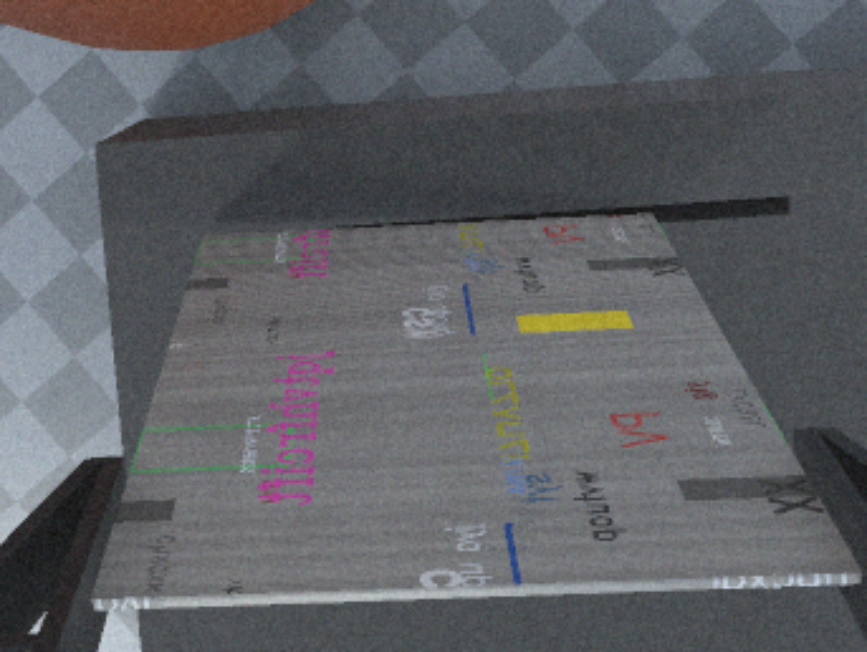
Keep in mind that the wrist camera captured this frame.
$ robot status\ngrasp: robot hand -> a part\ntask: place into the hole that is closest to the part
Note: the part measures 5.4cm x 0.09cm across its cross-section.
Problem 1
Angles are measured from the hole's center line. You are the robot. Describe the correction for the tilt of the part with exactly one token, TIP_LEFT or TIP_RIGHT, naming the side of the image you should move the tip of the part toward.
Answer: TIP_RIGHT

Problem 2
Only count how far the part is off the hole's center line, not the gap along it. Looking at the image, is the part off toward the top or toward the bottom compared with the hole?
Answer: It's off toward the bottom of the image.

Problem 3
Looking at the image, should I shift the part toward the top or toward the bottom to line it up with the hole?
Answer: Shift it toward the top of the image.

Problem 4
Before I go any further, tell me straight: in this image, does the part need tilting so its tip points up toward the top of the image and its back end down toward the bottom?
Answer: No

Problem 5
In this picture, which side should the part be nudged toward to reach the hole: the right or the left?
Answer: It should be nudged toward the right.
